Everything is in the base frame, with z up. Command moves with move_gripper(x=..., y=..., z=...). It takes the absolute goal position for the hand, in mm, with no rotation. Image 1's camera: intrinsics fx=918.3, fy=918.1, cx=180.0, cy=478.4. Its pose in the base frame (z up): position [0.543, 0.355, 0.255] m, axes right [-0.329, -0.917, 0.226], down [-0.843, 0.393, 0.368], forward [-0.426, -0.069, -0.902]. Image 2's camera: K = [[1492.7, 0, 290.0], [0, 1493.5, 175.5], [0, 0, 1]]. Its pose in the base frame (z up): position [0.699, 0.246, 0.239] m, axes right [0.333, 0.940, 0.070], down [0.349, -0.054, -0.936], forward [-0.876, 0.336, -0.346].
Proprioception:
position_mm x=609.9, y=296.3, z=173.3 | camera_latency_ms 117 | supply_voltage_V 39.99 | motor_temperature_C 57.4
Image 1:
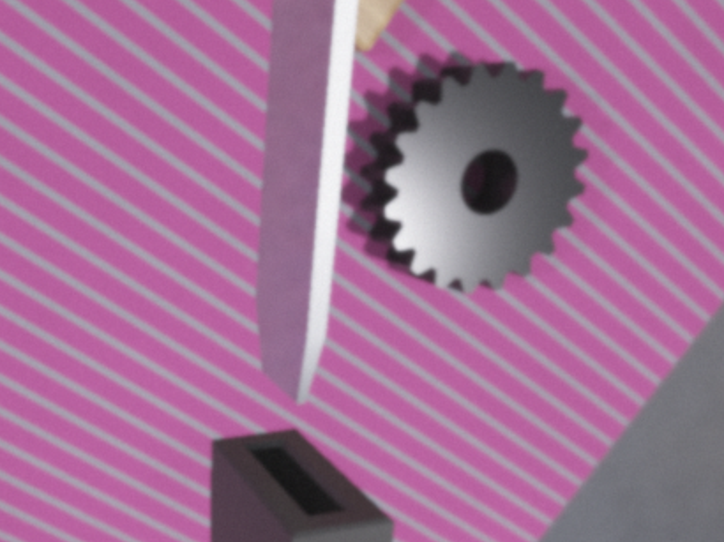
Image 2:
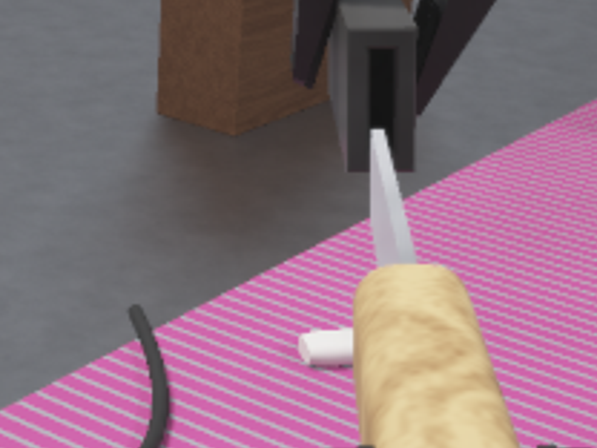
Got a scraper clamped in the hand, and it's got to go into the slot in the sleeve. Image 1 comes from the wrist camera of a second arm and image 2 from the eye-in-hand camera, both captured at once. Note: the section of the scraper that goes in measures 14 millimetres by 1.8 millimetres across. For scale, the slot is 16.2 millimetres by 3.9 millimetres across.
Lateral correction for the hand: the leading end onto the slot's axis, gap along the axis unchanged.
move_gripper(x=609.6, y=297.5, z=181.3)

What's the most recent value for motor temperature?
57.4 C
